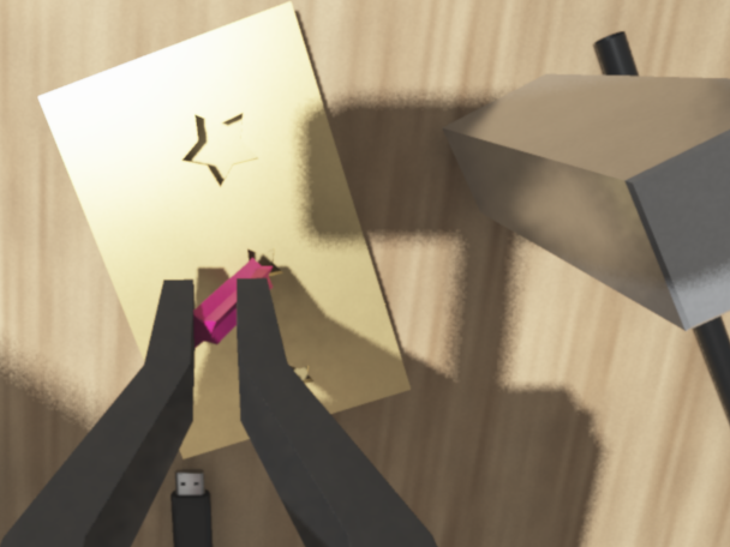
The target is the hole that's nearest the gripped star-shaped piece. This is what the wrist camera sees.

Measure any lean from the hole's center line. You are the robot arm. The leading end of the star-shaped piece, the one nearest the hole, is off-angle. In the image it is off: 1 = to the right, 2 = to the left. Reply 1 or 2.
1

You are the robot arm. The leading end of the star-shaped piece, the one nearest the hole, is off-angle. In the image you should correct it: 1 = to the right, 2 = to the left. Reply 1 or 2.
2

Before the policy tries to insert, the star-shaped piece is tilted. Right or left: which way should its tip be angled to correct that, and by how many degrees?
Left, 23 degrees

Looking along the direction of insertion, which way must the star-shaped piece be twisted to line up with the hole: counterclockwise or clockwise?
counterclockwise

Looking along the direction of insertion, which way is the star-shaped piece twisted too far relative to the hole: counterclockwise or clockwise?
clockwise

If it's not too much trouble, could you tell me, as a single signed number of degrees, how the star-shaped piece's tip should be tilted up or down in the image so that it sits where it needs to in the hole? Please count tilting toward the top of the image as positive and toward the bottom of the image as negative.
-7°

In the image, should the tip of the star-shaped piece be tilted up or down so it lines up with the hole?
down

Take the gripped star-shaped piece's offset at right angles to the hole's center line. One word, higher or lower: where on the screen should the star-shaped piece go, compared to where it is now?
higher

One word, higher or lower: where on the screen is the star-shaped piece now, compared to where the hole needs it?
lower
